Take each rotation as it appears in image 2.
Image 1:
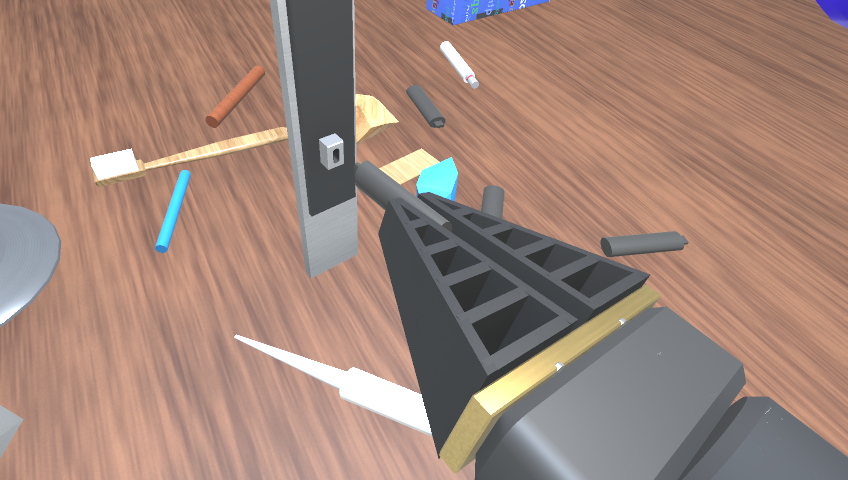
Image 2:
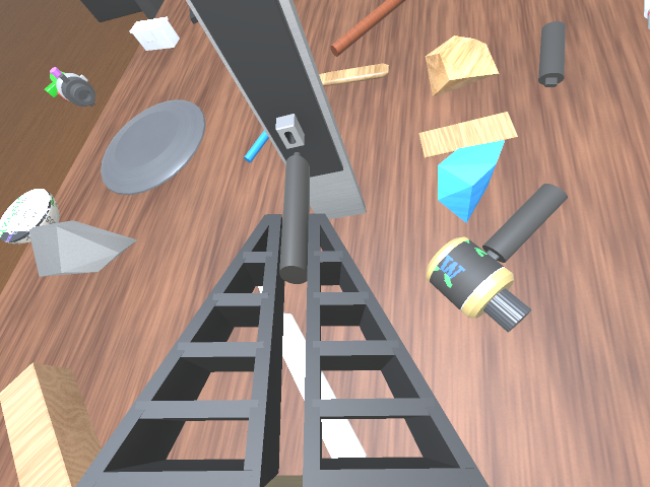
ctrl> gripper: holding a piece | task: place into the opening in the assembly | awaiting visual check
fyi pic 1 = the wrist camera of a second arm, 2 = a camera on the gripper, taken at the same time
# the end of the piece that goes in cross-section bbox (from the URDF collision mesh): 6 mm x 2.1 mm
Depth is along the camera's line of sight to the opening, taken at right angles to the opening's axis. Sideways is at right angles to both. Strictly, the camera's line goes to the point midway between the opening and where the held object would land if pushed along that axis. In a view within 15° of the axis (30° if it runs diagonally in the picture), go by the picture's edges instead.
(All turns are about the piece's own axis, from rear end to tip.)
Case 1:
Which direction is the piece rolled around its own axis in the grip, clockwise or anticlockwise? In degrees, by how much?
anticlockwise, 9 degrees
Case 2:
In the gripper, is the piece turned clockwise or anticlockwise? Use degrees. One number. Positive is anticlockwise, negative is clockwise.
9
